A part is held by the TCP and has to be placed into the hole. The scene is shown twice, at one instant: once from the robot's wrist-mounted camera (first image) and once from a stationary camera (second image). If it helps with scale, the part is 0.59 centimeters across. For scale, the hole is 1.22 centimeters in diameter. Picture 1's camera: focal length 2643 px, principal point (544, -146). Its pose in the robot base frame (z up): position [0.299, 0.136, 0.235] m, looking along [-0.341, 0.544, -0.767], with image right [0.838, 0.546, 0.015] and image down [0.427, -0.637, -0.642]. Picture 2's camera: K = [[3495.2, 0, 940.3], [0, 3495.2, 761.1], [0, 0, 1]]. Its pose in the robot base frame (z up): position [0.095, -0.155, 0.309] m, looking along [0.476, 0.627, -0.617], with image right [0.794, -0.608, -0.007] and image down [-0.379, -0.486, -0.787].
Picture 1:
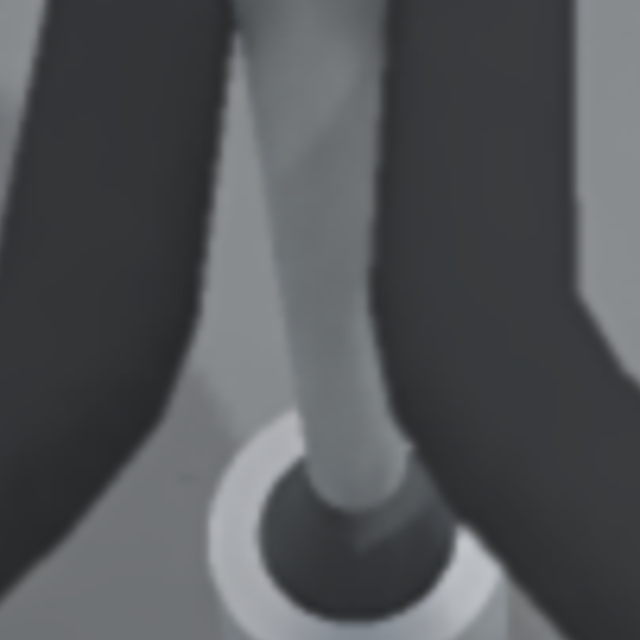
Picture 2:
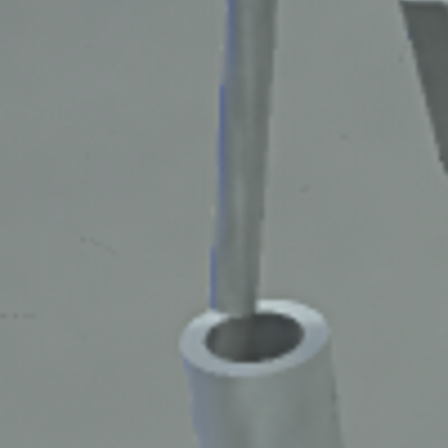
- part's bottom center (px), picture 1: (356, 461)
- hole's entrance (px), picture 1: (358, 529)
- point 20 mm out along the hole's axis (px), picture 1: (343, 365)
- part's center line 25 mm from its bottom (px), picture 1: (342, 324)
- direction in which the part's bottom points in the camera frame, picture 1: [-0.03, 0.48, 0.87]
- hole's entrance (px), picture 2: (254, 337)
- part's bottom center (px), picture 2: (233, 303)
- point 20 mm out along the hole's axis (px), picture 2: (233, 192)
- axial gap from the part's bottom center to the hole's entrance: 0.0043 m
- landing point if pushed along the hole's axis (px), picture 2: (237, 334)
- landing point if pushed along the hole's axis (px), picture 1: (359, 494)
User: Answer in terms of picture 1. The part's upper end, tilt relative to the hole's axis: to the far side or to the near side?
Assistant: near side
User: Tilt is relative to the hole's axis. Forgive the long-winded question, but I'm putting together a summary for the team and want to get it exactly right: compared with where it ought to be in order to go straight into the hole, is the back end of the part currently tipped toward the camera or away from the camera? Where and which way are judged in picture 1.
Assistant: Toward
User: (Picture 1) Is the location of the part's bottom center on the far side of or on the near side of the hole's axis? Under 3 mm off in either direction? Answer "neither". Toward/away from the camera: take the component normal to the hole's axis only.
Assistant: neither
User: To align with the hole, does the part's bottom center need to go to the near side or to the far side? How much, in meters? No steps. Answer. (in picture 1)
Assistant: near side, 0.0023 m
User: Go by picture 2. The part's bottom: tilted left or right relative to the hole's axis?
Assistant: left
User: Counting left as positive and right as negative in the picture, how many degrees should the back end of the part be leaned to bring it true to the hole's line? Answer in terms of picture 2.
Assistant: 10°
